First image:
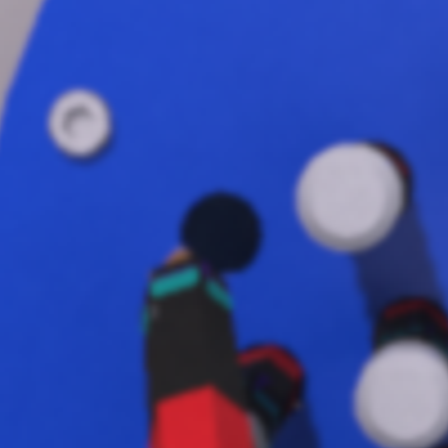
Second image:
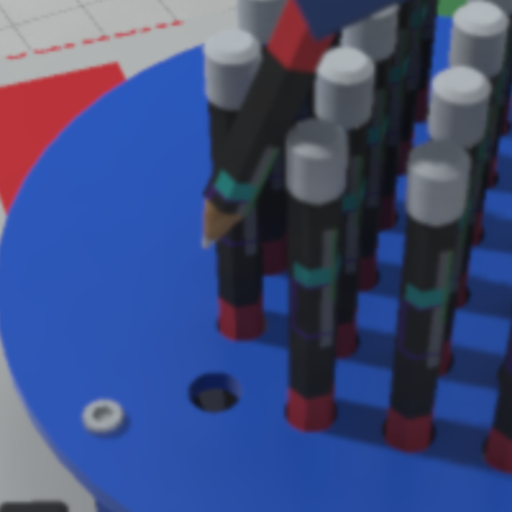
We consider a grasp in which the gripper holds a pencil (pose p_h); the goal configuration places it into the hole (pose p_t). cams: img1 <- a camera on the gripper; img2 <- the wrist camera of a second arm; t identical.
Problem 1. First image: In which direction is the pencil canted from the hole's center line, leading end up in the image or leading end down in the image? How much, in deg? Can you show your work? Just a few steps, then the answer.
Leading end at (179, 252)
30 mm back along its center line: (196, 415)
If it were straight, that would be at (124, 274)
The difference has a component of 142.6 px down in the image
At about 15.12 px/mm, that's 142.6 / 15.12 = 9.4 mm
Its rear end leans asin(9.4 / 30) = 18° that way, so its leading end points up in the image
Answer: Up, 18°

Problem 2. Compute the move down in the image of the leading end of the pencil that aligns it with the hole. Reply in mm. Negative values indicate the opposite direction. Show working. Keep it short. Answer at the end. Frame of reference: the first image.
Leading end at (179, 252), hole at (221, 234)
Gap along the axis ≈ 29.2 mm
Pushed straight in, it lands at (217, 236)
Its miss has a component of 1.8 px down in the image
Scale that way ≈ 10.95 px/mm
Offset = 1.8 / 10.95 = 0.2 mm
Answer: -0.2

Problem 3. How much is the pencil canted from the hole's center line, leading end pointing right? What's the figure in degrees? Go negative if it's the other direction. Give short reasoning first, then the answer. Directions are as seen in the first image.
Leading end at (179, 252)
30 mm back along its center line: (196, 415)
If it were straight, that would be at (124, 274)
The difference has a component of 69.9 px right
At about 14.77 px/mm, that's 69.9 / 14.77 = 4.7 mm
Its rear end leans asin(4.7 / 30) = 9° that way, so its leading end points left
Answer: -9

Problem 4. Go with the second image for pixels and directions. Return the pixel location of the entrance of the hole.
(214, 392)

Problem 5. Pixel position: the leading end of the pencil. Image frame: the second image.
(205, 246)

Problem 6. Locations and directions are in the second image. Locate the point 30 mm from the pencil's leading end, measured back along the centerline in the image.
(286, 71)

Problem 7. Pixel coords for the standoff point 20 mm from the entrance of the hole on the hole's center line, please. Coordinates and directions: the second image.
(208, 295)

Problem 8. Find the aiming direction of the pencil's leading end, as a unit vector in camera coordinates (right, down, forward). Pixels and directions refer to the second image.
[-0.38, 0.56, 0.74]

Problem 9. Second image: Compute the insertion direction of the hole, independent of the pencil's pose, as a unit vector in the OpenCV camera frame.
[-0.03, 0.63, 0.77]

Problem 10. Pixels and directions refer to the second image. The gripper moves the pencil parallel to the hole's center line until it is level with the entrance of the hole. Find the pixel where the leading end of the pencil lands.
(214, 394)
